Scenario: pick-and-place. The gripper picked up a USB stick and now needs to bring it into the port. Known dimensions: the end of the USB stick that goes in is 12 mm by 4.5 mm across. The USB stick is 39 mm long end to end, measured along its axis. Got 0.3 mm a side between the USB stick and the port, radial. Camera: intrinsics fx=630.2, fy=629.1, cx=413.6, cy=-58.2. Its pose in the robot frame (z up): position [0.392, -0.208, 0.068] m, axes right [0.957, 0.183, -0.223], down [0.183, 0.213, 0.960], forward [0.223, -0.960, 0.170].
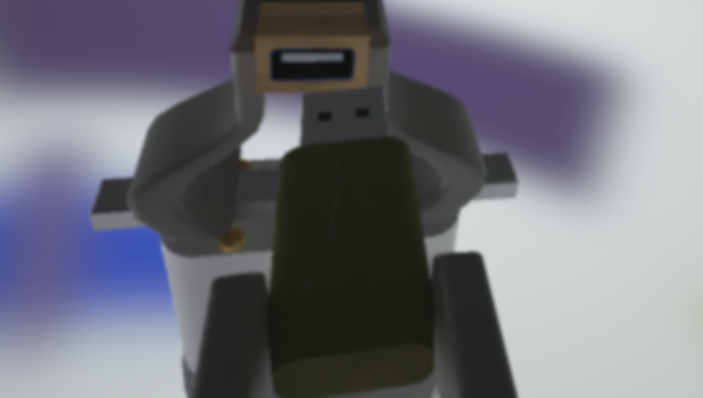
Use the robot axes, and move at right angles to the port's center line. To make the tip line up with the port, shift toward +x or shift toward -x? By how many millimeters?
-x, 4.8 mm

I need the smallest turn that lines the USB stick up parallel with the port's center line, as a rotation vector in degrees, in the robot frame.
[-7, 0, 0]

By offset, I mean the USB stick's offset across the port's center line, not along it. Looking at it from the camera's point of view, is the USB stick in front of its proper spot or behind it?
behind

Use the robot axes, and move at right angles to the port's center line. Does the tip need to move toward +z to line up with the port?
no

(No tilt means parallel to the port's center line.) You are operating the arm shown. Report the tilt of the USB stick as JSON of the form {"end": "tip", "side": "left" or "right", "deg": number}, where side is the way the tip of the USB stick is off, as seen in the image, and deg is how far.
{"end": "tip", "side": "right", "deg": 2}

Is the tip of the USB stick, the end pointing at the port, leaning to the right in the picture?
Yes

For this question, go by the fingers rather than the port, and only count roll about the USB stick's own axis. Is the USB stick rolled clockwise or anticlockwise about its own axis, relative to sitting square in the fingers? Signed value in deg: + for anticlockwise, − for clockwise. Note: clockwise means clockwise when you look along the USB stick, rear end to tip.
2

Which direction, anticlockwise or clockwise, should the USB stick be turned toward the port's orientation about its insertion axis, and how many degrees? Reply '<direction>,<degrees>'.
clockwise,7

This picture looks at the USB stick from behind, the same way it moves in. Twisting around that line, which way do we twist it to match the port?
Clockwise.

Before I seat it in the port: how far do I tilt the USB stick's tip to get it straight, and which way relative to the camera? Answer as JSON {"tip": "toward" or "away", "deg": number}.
{"tip": "away", "deg": 7}

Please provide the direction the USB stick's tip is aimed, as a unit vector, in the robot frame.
[0.00, -0.97, -0.25]
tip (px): (343, 100)
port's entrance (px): (312, 64)
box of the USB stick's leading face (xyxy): [301, 84, 384, 115]
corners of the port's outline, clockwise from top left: (272, 50), (353, 50), (351, 78), (271, 79)
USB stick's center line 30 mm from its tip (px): (351, 285)
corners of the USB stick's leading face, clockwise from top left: (301, 92), (382, 84), (384, 107), (304, 115)
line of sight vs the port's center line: 30°
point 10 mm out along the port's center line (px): (312, 99)
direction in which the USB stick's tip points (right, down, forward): [-0.13, -0.44, 0.89]
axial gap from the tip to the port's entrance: 7.9 mm
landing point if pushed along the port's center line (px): (341, 72)
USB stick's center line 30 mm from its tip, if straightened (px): (358, 259)
